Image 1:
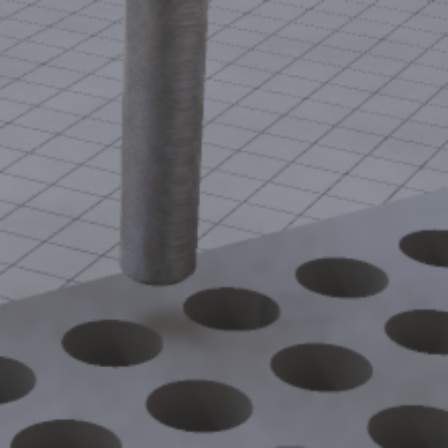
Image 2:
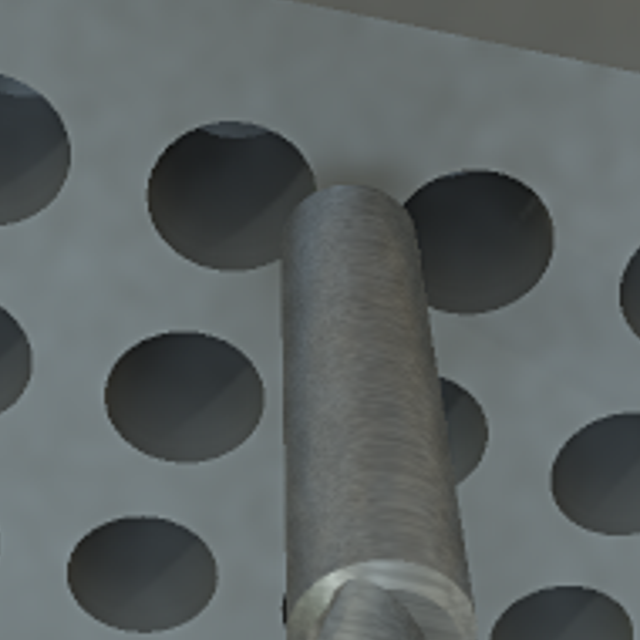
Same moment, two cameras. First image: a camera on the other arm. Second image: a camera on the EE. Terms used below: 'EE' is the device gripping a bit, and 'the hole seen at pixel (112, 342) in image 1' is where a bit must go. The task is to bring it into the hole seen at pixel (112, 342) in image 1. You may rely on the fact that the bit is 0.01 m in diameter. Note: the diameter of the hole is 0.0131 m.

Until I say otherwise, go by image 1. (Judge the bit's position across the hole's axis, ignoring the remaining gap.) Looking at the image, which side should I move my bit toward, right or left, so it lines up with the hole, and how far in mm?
Left, 6 mm
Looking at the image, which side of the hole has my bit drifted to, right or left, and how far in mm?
Right, 6 mm
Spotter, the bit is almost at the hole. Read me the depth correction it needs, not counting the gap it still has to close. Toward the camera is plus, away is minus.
+7 mm
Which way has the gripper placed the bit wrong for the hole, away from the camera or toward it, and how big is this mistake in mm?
Away from the camera, 7 mm.
